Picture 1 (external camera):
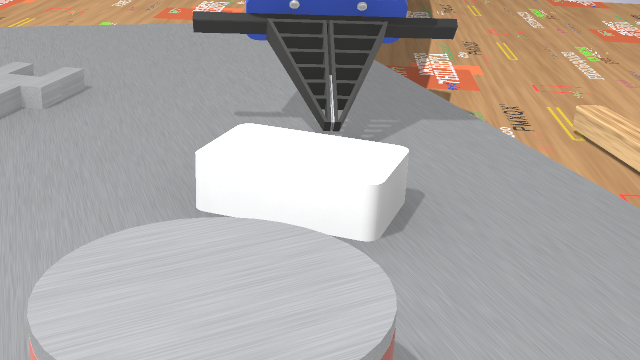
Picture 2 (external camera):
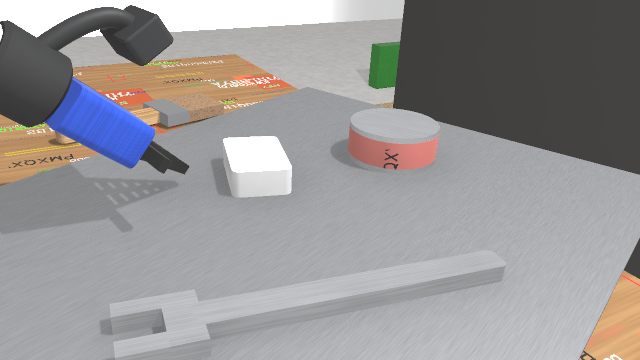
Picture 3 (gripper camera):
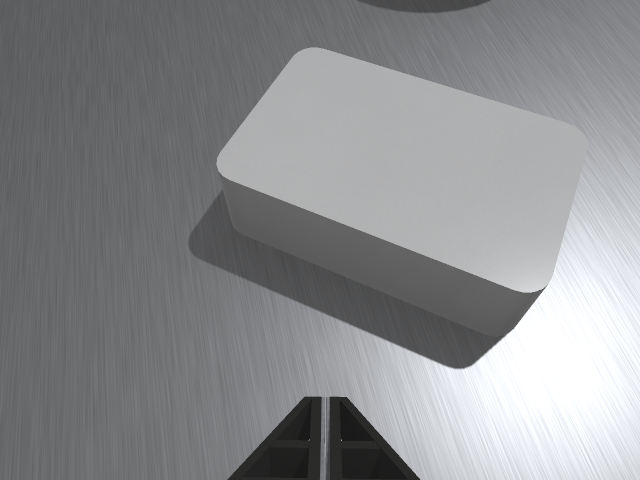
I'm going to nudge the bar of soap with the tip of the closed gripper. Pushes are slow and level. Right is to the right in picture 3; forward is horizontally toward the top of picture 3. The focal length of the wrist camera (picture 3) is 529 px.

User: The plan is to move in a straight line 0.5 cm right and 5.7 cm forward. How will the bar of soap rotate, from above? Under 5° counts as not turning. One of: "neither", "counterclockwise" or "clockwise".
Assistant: clockwise

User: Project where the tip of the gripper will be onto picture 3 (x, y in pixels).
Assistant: (346, 175)

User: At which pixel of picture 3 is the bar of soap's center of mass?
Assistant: (398, 180)

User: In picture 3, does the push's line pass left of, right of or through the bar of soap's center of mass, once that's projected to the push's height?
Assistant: Left of it

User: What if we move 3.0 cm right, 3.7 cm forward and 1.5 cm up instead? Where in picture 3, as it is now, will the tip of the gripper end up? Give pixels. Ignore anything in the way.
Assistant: (473, 204)

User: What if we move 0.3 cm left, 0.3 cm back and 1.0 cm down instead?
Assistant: (312, 441)
